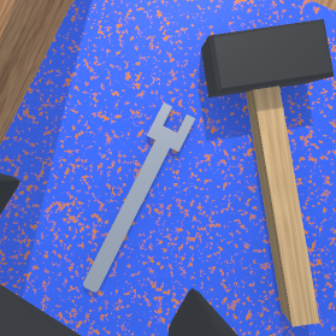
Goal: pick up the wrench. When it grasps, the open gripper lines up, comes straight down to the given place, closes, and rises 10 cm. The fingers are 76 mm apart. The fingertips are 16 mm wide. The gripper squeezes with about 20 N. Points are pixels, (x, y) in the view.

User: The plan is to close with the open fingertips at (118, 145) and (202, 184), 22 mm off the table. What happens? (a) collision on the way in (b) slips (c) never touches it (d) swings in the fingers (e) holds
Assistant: c
